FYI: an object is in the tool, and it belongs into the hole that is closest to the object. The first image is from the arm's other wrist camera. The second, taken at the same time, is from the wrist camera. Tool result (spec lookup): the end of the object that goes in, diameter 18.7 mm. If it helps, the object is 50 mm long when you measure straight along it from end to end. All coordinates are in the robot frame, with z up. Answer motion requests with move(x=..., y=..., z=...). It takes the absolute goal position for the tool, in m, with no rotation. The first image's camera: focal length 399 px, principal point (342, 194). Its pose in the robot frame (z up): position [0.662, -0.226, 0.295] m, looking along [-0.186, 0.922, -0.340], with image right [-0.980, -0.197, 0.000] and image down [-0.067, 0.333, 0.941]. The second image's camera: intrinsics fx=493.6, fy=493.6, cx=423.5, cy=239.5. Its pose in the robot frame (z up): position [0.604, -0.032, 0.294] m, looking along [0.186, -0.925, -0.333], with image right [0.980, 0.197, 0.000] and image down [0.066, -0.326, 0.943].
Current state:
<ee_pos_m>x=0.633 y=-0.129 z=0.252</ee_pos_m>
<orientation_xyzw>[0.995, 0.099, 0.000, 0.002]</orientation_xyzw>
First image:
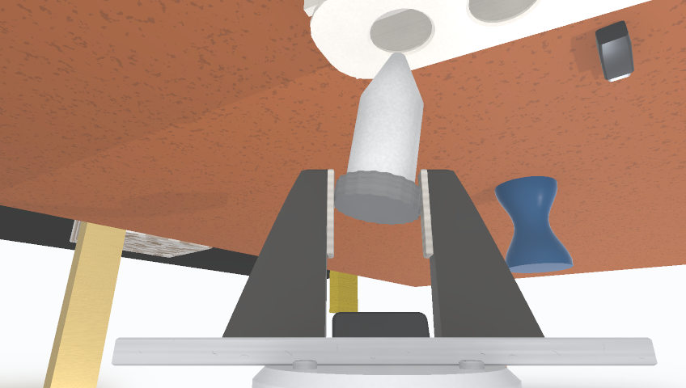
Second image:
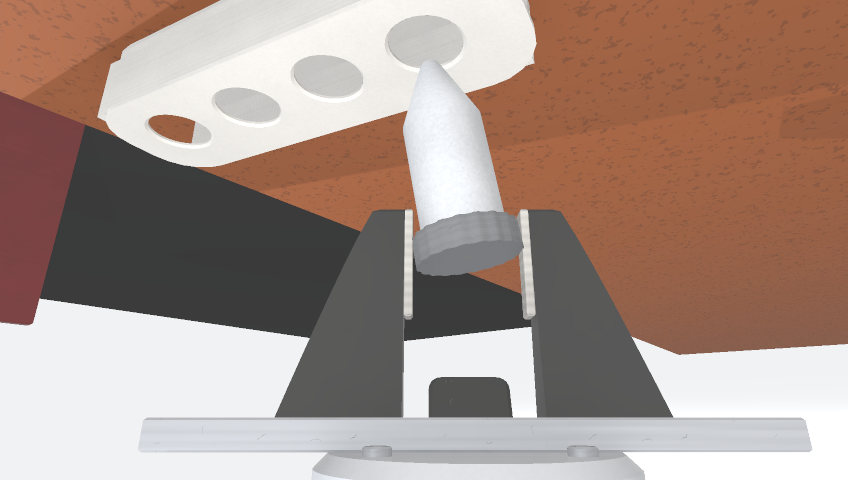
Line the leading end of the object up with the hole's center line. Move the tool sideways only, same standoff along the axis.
move(x=0.632, y=-0.131, z=0.252)
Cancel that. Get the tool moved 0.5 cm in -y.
move(x=0.633, y=-0.134, z=0.252)
